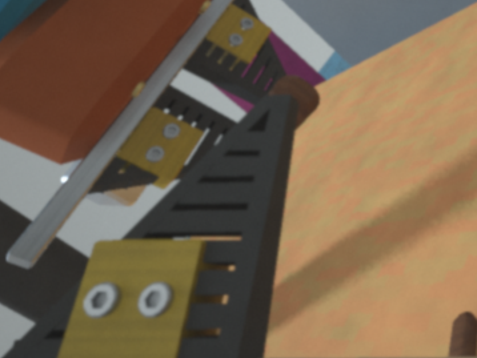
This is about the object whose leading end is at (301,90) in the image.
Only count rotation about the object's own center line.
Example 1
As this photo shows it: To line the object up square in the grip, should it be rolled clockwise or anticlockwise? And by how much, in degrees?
9° anticlockwise
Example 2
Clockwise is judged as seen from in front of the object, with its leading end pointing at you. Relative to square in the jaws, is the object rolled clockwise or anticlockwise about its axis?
clockwise
